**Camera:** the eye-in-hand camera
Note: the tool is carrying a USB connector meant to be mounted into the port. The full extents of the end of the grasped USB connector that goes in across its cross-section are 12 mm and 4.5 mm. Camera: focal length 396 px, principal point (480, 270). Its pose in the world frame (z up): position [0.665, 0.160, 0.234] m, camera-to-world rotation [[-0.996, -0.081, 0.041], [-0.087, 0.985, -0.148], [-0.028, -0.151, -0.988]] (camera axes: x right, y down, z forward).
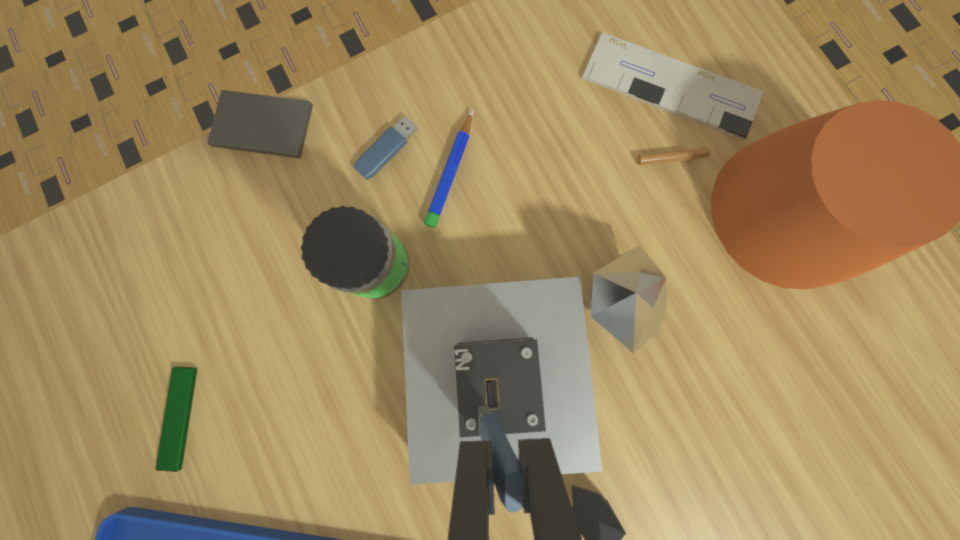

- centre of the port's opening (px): (492, 394)
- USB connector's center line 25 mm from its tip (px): (496, 448)
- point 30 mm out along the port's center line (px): (492, 406)
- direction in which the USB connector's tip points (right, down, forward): [-0.18, -0.07, 0.98]
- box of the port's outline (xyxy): [485, 379, 498, 409]

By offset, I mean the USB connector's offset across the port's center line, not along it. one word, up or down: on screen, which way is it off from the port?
down

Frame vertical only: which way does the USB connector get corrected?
Toward the top

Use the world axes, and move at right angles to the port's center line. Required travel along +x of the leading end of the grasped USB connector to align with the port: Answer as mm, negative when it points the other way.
-2.9

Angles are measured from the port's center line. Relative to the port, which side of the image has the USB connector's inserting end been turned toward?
Left

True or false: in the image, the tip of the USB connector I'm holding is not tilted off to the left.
False

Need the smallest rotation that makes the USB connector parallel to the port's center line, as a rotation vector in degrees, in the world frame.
[12, 13, 0]

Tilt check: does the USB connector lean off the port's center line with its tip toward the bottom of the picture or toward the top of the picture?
up

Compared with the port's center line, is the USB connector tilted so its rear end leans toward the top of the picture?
no
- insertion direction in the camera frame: [0.03, 0.15, 0.99]

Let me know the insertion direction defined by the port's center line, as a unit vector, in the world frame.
[0.00, 0.00, -1.00]

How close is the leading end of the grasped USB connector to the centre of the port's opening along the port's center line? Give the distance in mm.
Can't tell exactly when looking along the axis: roughly 0 to 4 mm. A side view would settle it.
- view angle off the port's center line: 9°
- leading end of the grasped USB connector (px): (483, 419)
